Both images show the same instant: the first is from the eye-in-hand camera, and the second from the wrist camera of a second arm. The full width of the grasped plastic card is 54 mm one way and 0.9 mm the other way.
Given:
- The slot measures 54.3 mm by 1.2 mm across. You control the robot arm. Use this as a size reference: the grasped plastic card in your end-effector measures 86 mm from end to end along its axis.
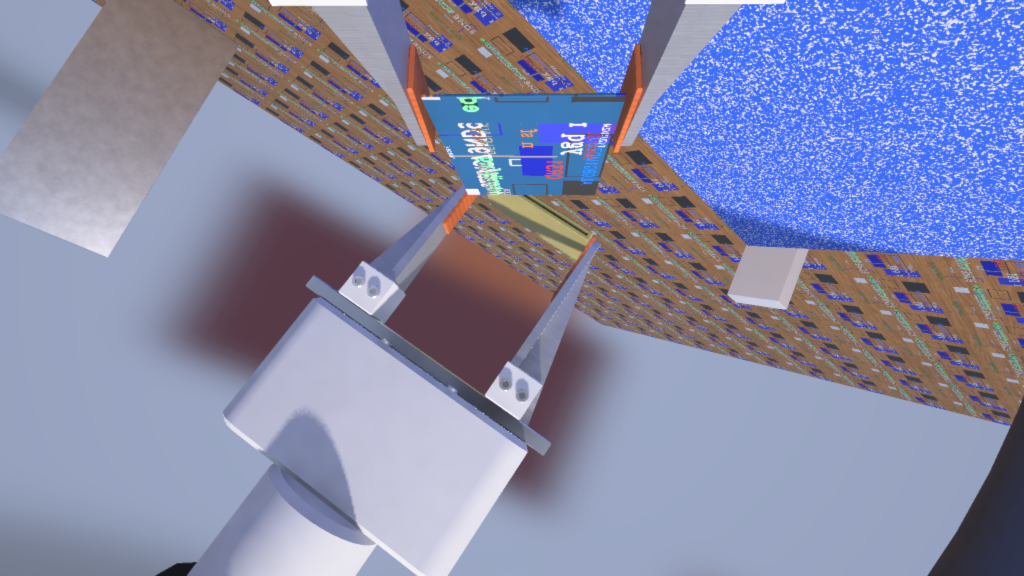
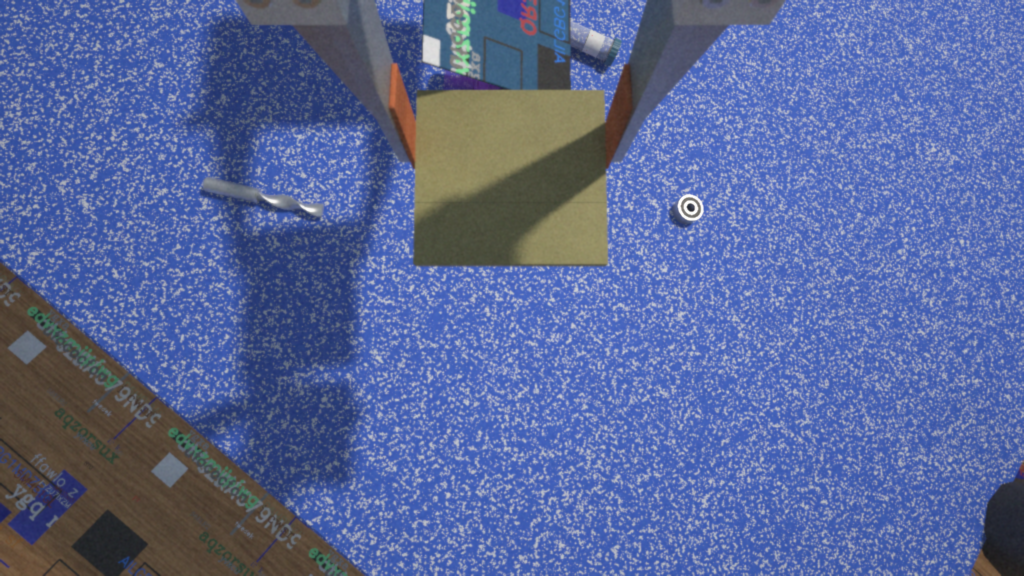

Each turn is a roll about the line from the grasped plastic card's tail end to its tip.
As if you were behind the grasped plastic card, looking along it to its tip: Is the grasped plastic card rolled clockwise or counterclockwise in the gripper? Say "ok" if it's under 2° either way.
ok

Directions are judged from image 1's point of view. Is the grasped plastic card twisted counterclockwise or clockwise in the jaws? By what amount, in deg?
1° clockwise

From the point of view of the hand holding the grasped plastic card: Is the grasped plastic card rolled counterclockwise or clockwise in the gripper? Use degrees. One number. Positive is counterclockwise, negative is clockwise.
-1

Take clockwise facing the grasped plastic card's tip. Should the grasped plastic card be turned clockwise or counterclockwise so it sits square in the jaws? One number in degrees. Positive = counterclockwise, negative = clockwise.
-1
